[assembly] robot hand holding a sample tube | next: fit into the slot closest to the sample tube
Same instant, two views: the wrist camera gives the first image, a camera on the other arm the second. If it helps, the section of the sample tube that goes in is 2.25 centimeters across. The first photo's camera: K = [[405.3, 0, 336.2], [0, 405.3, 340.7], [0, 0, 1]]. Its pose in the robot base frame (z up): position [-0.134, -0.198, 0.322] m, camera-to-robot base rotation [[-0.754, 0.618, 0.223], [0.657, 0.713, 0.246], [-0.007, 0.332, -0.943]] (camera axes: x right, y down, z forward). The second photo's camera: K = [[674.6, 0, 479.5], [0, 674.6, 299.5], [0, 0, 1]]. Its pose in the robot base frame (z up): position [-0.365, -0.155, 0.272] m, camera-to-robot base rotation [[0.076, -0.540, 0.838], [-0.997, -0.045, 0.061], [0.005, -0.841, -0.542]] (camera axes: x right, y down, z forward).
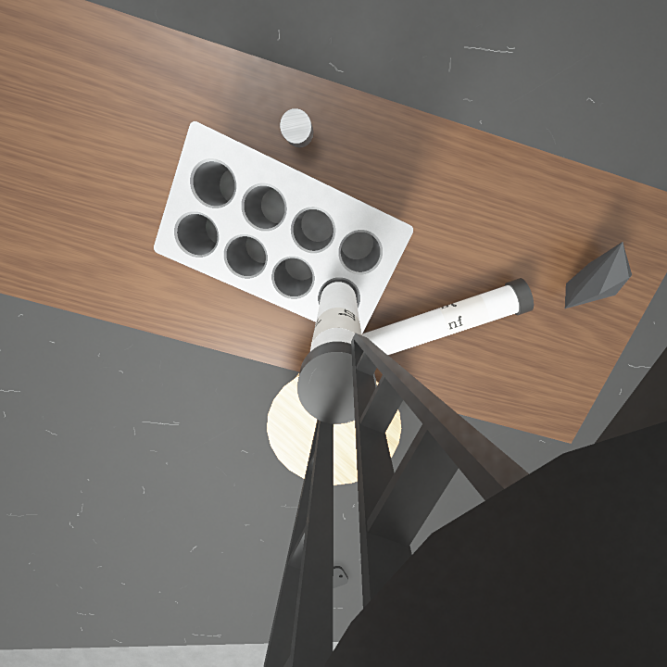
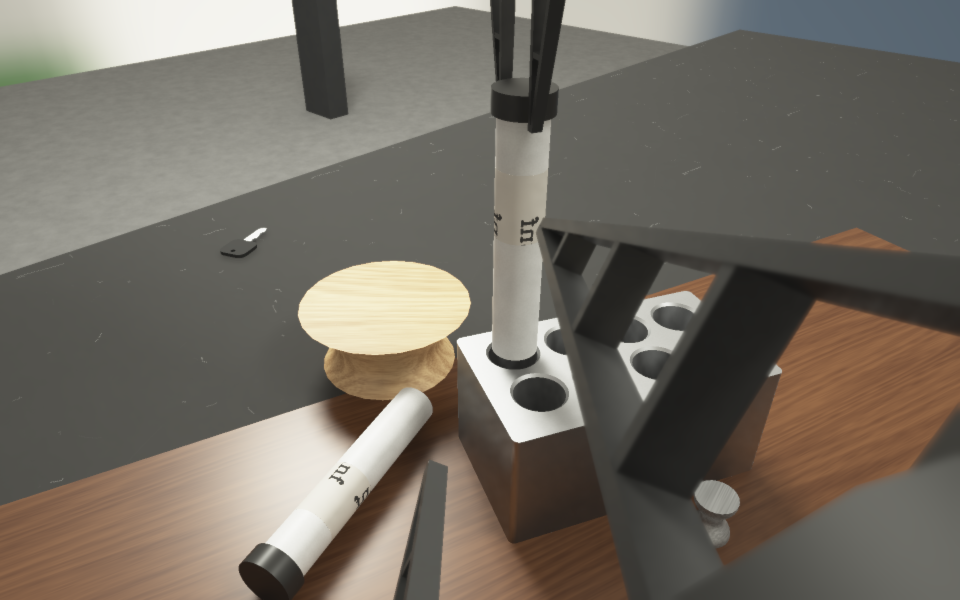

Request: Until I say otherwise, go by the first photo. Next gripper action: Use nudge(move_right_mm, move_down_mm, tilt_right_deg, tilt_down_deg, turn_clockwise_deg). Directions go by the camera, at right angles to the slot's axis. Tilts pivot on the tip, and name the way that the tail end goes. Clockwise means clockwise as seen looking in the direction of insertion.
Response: nudge(0.5, 0.2, 0, 0, 0)
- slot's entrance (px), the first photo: (339, 298)
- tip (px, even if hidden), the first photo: (338, 299)
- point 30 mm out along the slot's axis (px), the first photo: (339, 310)
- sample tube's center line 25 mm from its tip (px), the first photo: (338, 309)
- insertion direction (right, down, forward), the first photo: [0.01, -0.33, 0.94]
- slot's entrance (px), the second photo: (513, 352)
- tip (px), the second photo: (514, 348)
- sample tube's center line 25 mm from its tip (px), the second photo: (515, 306)
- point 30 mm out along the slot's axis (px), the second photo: (515, 302)
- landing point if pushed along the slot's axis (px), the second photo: (514, 352)
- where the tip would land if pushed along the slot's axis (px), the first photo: (338, 298)
